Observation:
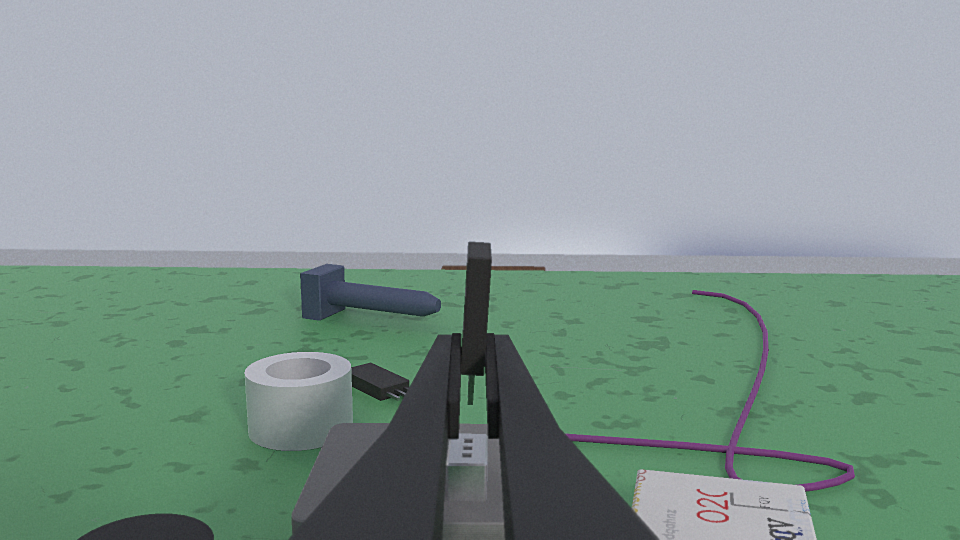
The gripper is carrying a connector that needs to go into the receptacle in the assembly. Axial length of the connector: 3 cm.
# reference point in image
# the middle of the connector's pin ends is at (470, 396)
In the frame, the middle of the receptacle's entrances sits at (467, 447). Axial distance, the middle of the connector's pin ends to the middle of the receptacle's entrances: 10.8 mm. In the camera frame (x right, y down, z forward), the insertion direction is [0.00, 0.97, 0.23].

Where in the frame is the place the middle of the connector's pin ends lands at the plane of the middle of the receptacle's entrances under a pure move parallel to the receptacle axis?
(470, 446)

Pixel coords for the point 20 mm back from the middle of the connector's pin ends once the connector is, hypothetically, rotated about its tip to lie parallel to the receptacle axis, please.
(470, 299)

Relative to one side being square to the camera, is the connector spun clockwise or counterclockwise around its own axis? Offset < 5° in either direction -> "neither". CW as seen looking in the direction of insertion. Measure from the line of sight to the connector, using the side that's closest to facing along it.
neither

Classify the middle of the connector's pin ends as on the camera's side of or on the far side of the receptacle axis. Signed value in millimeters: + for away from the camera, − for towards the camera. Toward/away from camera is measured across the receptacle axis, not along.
1

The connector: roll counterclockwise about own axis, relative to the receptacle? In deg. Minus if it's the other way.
2

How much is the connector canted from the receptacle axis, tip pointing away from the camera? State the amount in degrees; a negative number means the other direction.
3

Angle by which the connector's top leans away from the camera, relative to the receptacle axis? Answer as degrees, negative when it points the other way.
-3

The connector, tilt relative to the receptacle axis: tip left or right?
Left

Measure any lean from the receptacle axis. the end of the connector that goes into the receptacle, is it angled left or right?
left
